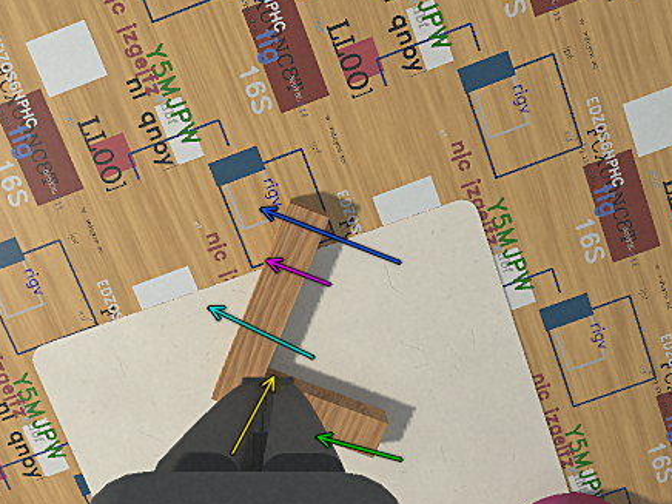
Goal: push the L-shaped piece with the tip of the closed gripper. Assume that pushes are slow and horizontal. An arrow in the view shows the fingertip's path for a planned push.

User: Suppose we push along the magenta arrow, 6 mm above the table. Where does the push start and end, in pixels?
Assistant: From (329, 284) to (267, 260)

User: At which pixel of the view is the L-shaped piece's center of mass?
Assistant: (288, 347)

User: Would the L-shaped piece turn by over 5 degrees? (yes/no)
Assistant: yes
